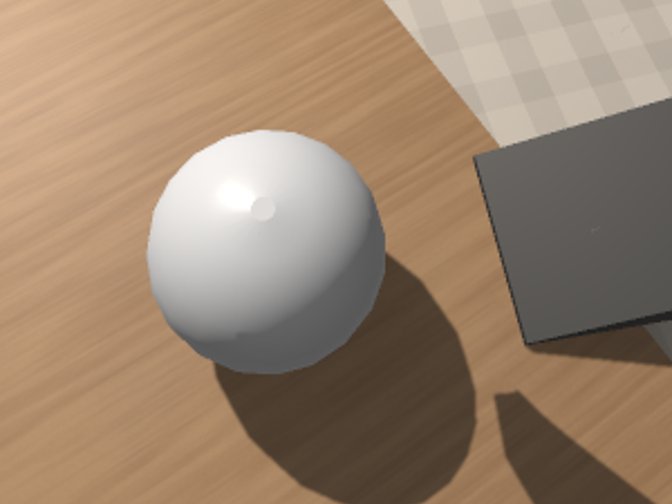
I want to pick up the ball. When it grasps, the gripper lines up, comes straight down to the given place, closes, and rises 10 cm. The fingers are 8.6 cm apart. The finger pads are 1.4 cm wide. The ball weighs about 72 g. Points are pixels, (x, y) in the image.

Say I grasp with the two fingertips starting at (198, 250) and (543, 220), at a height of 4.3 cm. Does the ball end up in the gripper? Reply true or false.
false
